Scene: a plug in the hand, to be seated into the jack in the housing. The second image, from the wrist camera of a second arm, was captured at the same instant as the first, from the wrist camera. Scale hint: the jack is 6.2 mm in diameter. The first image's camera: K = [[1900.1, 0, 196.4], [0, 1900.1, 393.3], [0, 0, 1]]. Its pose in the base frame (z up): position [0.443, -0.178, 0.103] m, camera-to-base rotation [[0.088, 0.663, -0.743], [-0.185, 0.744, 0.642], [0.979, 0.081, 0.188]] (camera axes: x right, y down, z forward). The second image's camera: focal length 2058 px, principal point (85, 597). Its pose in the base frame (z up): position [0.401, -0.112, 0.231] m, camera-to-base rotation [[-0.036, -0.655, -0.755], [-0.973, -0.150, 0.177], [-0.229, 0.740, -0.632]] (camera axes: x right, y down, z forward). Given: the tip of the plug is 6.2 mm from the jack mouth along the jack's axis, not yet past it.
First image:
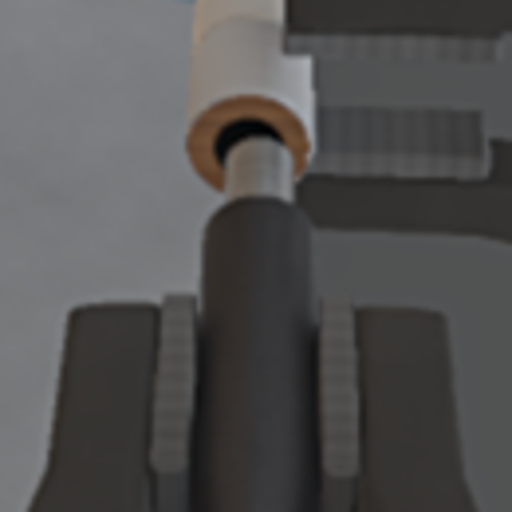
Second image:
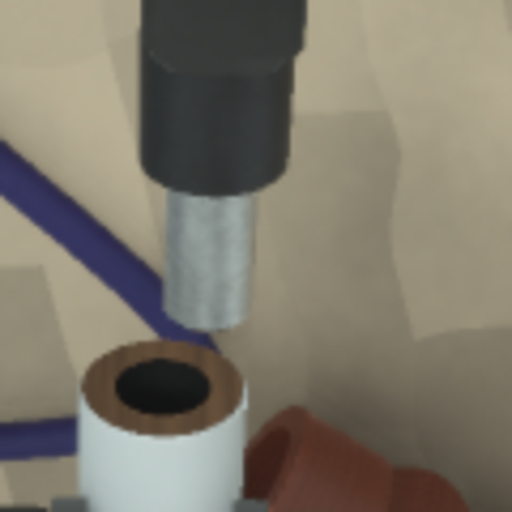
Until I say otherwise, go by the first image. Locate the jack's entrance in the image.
(249, 147)
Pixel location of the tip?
(260, 162)
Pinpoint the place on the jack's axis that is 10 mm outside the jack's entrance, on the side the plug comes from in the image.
(247, 215)
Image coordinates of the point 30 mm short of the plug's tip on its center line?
(256, 402)
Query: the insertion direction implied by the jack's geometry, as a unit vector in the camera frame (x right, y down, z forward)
[0.04, -0.65, 0.76]
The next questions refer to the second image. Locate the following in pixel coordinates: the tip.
(207, 315)
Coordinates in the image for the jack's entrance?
(162, 387)
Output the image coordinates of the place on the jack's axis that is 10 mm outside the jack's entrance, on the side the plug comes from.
(165, 254)
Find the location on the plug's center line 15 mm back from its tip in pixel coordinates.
(215, 95)
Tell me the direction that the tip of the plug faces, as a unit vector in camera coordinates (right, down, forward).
[0.01, 0.74, 0.67]
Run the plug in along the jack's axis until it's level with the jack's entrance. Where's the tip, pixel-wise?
(204, 397)
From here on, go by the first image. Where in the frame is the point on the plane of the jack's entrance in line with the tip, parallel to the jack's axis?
(260, 120)
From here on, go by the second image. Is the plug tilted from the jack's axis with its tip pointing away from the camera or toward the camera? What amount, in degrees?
0°
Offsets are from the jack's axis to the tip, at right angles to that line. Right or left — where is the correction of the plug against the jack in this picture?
Left
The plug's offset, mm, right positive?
2.7 mm
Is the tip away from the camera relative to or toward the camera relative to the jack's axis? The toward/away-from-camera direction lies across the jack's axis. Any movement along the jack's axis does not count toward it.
toward
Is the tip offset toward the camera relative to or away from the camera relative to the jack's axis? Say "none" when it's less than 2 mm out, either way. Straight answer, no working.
none
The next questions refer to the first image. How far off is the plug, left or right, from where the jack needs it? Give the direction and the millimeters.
1.0 mm right
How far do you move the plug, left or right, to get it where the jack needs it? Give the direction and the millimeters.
1.0 mm left
